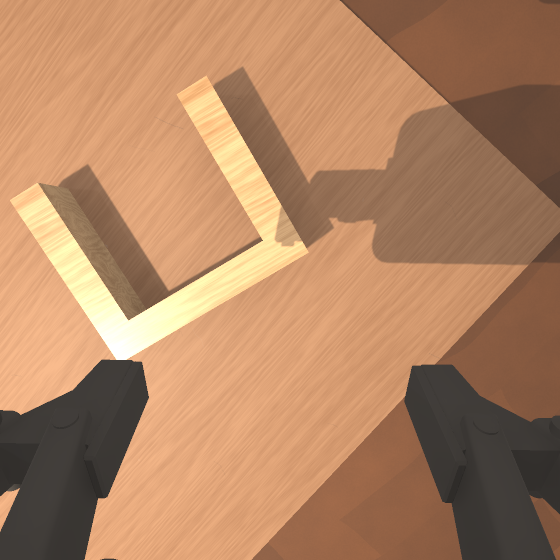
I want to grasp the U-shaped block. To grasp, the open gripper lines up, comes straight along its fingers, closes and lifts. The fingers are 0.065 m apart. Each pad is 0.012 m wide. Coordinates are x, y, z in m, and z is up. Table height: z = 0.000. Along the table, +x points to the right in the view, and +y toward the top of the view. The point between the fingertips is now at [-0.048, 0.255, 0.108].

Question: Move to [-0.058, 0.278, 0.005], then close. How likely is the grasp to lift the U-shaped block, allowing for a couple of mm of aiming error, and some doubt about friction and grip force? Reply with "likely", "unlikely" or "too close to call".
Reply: too close to call

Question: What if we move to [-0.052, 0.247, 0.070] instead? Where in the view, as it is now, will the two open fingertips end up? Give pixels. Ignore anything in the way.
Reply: [174, 358] and [359, 360]

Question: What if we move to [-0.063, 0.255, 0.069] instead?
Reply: [140, 335] and [326, 338]

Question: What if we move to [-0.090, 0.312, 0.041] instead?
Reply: [91, 178] and [253, 180]
